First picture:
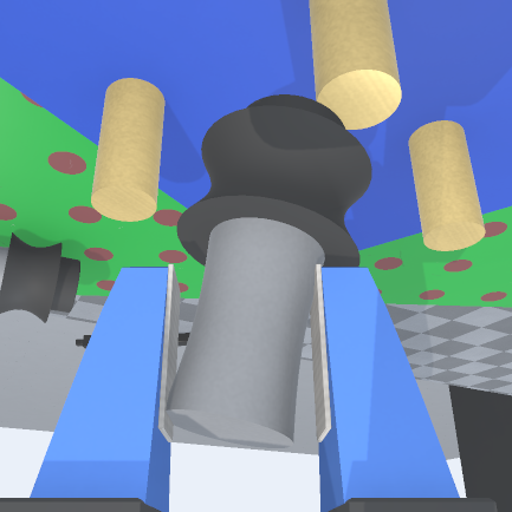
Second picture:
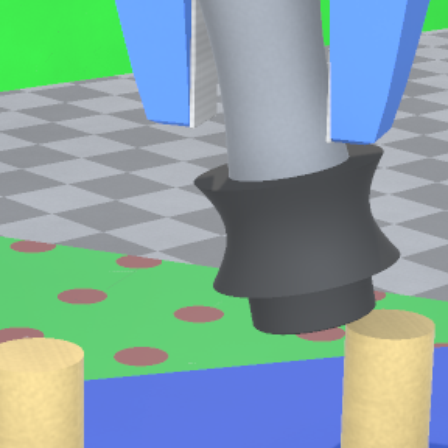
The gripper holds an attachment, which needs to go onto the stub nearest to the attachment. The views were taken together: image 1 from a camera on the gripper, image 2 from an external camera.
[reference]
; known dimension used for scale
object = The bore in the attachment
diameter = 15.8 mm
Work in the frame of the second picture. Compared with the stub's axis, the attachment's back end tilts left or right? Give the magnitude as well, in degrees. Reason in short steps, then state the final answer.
Leading end at (314, 314)
50 mm back along its center line: (264, 26)
If it were straight, that would be at (325, 25)
The difference has a component of 61.1 px left
At about 6.12 px/mm, that's 61.1 / 6.12 = 10.0 mm
Its back end leans asin(10.0 / 50) = 12° that way, so its leading end points right
Answer: 12 degrees left
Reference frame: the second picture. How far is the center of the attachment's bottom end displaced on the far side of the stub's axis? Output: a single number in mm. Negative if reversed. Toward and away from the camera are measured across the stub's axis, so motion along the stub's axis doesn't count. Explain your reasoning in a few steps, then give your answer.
The second picture: leading end at (314, 314), stub at (390, 324)
The first picture: leading end at (292, 134), stub at (358, 101)
Let g be the gap along the axis, d the offset away from the second picture's camera, and s the offset to the right in the second picture
s ≈ -13.1 mm
In the second picture it looks 1.0 mm out along the axis: 0.94 g + 0.34 d + 0.01 s = 1.0
In the first picture it looks 3.8 mm out along the axis: 0.74 g - 0.67 d = 3.8
Solving: g = 2.3 mm, d = -3.1 mm
Answer: -3.1
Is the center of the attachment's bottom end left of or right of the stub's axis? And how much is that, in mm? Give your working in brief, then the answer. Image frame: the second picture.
Leading end at (314, 314), stub at (390, 324)
Gap along the axis ≈ 2.3 mm
Pushed straight on, it lands at (314, 327)
Its miss has a component of 75.8 px left
Scale that way ≈ 5.81 px/mm
Offset = 75.8 / 5.81 = 13.0 mm
Answer: 13.0 mm left
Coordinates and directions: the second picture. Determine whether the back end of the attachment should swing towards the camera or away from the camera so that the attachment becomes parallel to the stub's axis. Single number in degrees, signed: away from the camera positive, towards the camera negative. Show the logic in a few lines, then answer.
If it were straight, the attachment would be seen about 71° from end-on
It's seen about 74° from end-on
Its back end leans 74 - 71 = 3° away from the camera, so its leading end points towards the camera
Answer: -3
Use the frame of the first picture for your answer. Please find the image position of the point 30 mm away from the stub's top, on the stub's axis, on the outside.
(374, 242)
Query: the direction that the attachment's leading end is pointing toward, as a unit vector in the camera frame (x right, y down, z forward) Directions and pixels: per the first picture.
[0.21, -0.88, 0.42]
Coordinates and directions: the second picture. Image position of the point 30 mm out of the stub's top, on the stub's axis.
(398, 156)
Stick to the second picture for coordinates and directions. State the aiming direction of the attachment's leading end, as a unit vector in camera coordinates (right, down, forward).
[0.15, 0.97, 0.21]
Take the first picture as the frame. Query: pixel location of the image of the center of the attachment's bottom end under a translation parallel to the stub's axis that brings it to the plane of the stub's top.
(291, 125)
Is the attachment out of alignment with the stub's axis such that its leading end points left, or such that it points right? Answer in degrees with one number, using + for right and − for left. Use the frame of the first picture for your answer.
12
